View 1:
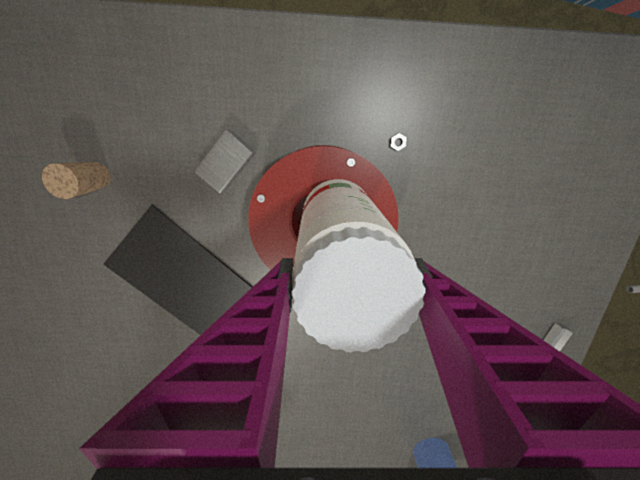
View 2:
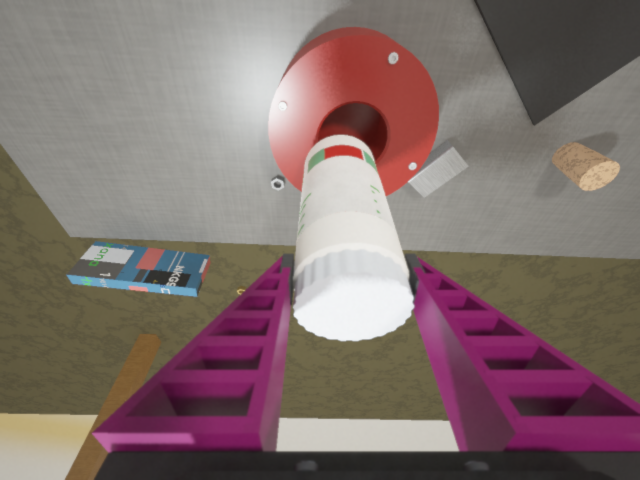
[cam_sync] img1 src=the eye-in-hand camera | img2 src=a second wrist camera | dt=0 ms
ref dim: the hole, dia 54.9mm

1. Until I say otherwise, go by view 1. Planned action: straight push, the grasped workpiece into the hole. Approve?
Not yet. Move the grasped workpiece 11 mm left and 13 mm down in the image. Then guide it straight in.

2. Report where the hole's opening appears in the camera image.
[322, 222]

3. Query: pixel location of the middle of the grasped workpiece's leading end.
[337, 212]

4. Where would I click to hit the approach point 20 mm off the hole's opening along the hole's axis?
[322, 229]

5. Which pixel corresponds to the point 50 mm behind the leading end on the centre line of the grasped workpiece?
[342, 233]

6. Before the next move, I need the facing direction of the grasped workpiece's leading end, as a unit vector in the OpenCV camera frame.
[-0.01, -0.35, 0.94]

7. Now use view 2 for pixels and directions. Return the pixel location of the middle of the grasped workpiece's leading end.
[339, 168]

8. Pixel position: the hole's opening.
[352, 140]

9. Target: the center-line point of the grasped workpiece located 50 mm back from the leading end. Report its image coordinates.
[342, 206]

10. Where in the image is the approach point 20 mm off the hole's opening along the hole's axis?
[355, 152]

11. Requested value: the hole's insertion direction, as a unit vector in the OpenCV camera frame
[0.00, -0.67, 0.74]

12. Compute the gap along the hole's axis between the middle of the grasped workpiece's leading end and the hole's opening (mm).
19 mm

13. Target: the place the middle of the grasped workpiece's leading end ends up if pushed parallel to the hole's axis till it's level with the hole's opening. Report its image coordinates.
[337, 156]

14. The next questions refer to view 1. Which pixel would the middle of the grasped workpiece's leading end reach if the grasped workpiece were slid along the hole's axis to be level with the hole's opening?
[335, 207]
